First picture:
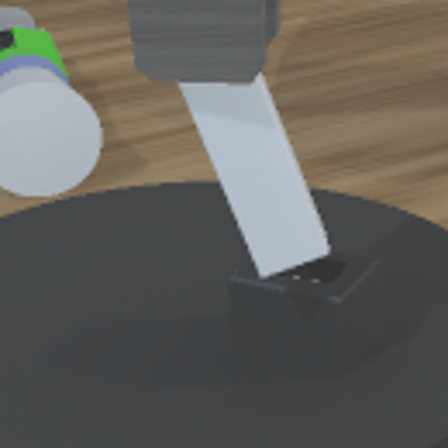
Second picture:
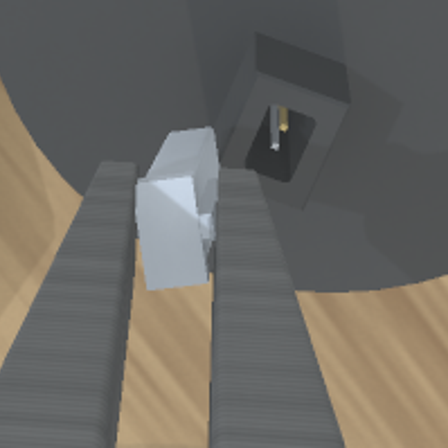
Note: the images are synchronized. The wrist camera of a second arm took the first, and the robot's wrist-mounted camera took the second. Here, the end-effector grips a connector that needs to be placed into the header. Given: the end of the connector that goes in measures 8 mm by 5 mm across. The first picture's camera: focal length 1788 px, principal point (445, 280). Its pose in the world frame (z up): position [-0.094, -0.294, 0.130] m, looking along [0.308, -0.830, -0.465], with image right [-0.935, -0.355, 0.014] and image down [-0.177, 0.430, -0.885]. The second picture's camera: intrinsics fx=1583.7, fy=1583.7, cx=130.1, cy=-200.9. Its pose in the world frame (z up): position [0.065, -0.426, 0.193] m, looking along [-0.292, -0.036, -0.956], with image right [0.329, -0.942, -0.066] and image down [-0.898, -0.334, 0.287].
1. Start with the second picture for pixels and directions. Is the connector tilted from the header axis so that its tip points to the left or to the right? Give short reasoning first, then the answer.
Tip at (196, 166)
20 mm back along its center line: (179, 209)
If it were straight, that would be at (190, 273)
The difference has a component of 11.4 px to the left
At about 10.54 px/mm, that's 11.4 / 10.54 = 1.1 mm
Its rear end leans asin(1.1 / 20) = 3° that way, so its tip points to the right
Answer: Right
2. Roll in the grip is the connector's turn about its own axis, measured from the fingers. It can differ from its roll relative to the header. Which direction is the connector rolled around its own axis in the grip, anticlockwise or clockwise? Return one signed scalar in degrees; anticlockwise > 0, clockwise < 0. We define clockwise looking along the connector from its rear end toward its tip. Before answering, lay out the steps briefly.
Across its tip, its midline runs from (173, 169) to (219, 163)
Square in the fingers, that would run from (172, 164) to (219, 168)
So it's rolled about 12° anticlockwise
Answer: 12
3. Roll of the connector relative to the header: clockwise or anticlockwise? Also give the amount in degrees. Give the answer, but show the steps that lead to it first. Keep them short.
Across its tip, its midline runs from (173, 169) to (219, 163)
Matched to the header, that would run from (174, 157) to (217, 175)
So it's rolled about 31° anticlockwise
Answer: Anticlockwise, 31°
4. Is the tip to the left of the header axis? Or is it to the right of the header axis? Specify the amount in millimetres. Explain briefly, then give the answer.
Tip at (196, 166), header at (279, 143)
Gap along the axis ≈ 5.9 mm
Pushed straight in, it lands at (197, 139)
Its miss has a component of 82.4 px to the left
Scale that way ≈ 9.06 px/mm
Offset = 82.4 / 9.06 = 9.1 mm
Answer: Left, 9.1 mm
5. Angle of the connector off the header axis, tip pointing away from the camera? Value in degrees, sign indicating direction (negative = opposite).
18
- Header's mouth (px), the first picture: (305, 267)
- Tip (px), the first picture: (294, 257)
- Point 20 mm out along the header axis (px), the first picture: (301, 105)
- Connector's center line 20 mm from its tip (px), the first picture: (228, 98)
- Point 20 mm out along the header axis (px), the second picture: (284, 244)
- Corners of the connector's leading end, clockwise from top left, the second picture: (167, 132), (213, 126), (224, 200), (178, 206)
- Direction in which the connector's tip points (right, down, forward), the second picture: [0.12, 0.03, 0.99]
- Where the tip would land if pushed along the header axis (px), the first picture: (295, 304)
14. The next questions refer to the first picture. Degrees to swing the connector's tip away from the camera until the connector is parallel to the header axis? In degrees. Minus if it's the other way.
-2
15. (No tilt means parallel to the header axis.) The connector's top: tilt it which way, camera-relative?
Away from the camera.
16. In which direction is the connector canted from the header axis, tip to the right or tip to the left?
Right
